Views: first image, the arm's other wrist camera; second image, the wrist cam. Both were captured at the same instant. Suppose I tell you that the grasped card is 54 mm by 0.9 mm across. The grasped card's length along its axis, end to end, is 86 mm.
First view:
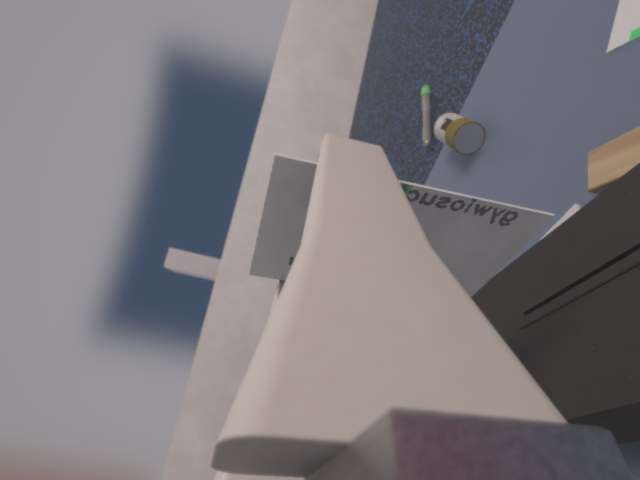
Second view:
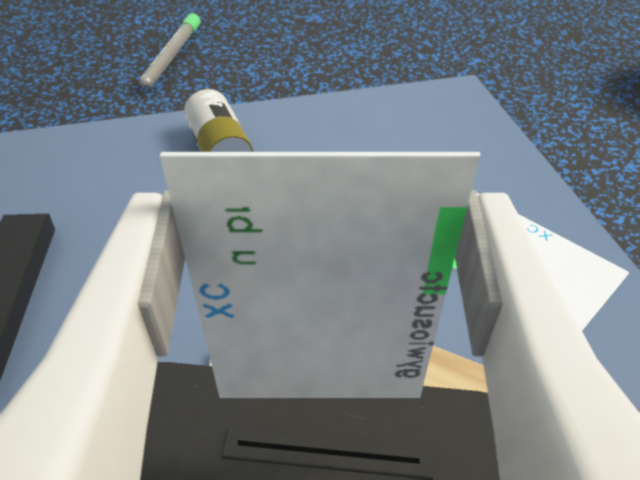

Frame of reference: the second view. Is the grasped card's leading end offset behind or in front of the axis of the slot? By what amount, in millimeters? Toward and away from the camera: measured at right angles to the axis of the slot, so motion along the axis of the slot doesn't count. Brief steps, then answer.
The second view: tip at (319, 396), slot at (327, 451)
The first view: tip at (501, 267), slot at (575, 283)
Let g be the gap along the axis, d the offset away from the second view's camera, and s the offset to the right in the second view
s ≈ -2.6 mm
In the second view it looks 14.0 mm out along the axis: 0.47 g + 0.88 d + 0.01 s = 14.0
In the first view it looks 22.3 mm out along the axis: 0.74 g + 0.48 d - 0.48 s = 22.3
Solving: g = 27.7 mm, d = 1.1 mm
So: 1.1 mm behind

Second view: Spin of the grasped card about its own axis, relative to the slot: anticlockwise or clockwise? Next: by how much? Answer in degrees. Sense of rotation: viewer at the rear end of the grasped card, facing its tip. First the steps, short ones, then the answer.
Across its tip, its midline runs from (225, 396) to (414, 396)
Matched to the slot, that would run from (226, 387) to (415, 405)
So it's rolled about 6° anticlockwise
So: 6° anticlockwise

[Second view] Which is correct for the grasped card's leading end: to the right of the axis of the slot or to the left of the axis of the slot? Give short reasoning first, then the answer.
Tip at (319, 396), slot at (327, 451)
Gap along the axis ≈ 27.8 mm
Pushed straight in, it lands at (319, 447)
Its miss has a component of 8.6 px to the left
Scale that way ≈ 3.34 px/mm
Offset = 8.6 / 3.34 = 2.6 mm
So: left

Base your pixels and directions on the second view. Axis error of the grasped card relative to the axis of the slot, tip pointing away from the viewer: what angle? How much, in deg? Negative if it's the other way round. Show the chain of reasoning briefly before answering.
Tip at (319, 396)
50 mm back along its center line: (319, 283)
If it were straight, that would be at (322, 268)
The difference has a component of 14.5 px toward the viewer
At about 3.43 px/mm, that's 14.5 / 3.43 = 4.2 mm
Its rear end leans asin(4.2 / 50) = 5° that way, so its tip points away from the viewer
So: 5
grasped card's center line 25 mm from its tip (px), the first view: (437, 255)
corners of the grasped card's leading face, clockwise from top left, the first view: (462, 303), (551, 217), (552, 219), (463, 305)
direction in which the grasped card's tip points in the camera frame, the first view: [0.97, 0.17, 0.19]
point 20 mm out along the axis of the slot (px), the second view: (328, 416)
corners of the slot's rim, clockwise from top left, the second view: (239, 440), (418, 458), (418, 463), (238, 445)
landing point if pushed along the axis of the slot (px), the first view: (569, 285)

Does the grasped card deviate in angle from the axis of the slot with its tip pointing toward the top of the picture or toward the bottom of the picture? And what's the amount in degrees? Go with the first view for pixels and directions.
4° up
